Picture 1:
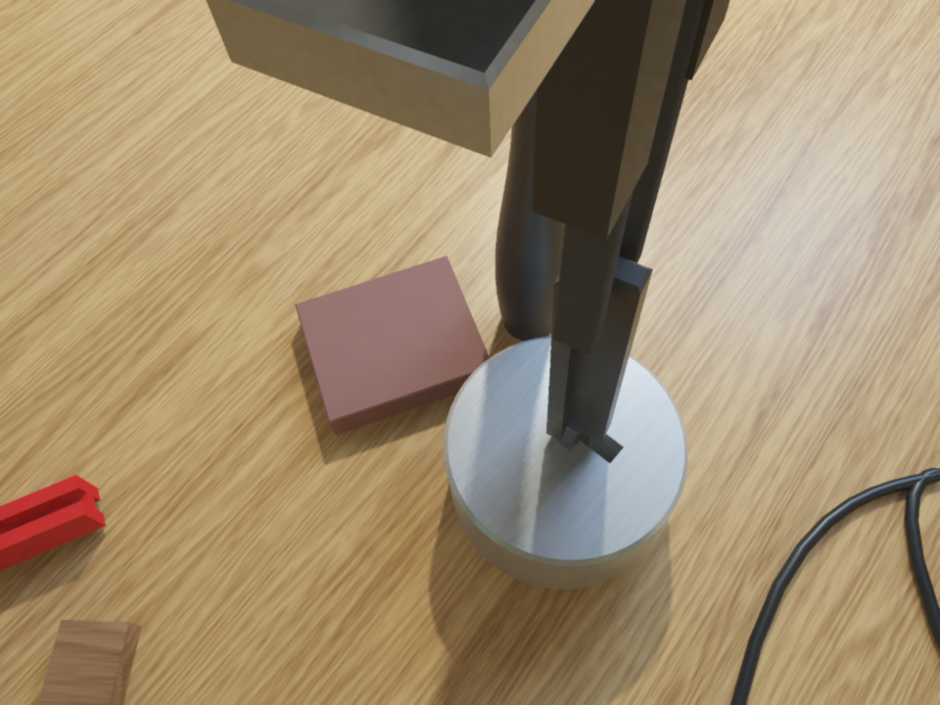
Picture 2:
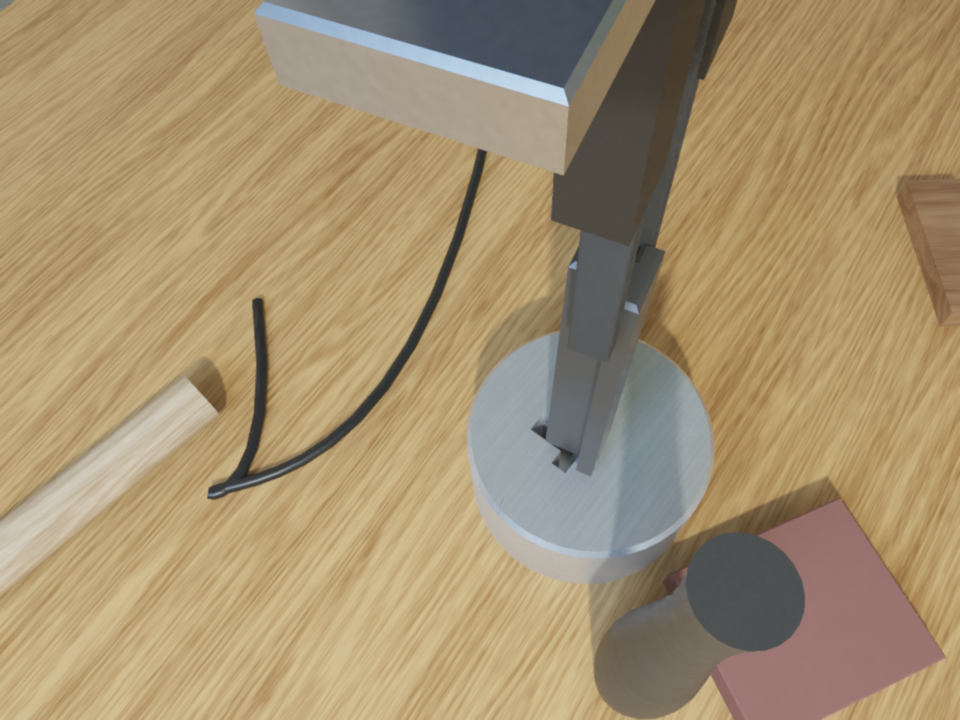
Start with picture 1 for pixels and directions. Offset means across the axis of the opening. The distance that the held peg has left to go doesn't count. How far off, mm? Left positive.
5.6 mm

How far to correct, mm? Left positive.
-5.6 mm

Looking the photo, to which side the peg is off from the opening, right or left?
Left

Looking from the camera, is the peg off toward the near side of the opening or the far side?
Far side

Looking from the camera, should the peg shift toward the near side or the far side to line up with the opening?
Near side

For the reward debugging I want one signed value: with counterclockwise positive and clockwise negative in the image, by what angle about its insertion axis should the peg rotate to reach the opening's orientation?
-14.0°

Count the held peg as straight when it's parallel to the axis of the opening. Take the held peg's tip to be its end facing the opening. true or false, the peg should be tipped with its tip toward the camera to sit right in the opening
true

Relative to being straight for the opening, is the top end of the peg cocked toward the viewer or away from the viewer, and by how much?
Toward the viewer, 1.9°
